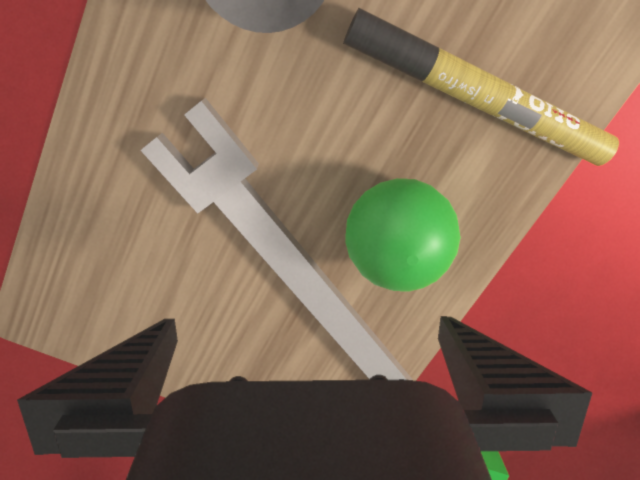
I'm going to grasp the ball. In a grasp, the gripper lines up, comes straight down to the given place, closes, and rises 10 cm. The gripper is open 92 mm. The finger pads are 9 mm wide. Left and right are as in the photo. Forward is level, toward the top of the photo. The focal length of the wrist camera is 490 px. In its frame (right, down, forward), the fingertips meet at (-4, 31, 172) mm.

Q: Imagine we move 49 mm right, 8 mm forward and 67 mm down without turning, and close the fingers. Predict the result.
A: It's held firmly, and lifts cleanly.

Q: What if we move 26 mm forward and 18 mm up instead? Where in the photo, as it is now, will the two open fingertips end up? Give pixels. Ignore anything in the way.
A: (150, 292) and (462, 290)

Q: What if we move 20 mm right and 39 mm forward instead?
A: (224, 225) and (513, 224)

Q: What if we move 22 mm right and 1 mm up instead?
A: (238, 330) and (501, 328)

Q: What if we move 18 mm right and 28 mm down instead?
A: (237, 289) and (465, 288)

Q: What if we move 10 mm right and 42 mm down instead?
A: (222, 272) and (437, 271)

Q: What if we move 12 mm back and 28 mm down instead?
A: (196, 314) and (419, 312)

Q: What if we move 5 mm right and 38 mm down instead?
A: (210, 276) and (428, 275)
